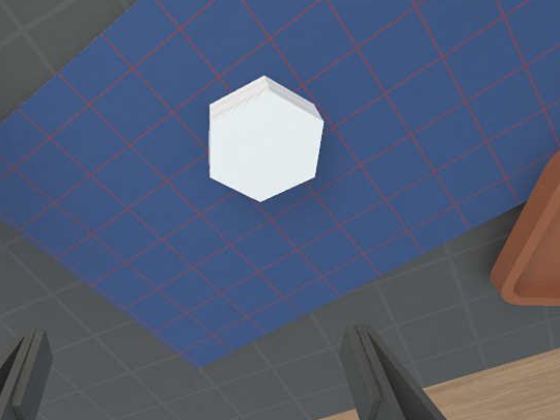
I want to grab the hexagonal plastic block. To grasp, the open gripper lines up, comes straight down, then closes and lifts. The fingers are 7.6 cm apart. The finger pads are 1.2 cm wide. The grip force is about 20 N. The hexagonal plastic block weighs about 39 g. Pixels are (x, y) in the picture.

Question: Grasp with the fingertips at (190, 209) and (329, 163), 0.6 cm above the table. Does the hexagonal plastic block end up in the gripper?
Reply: No
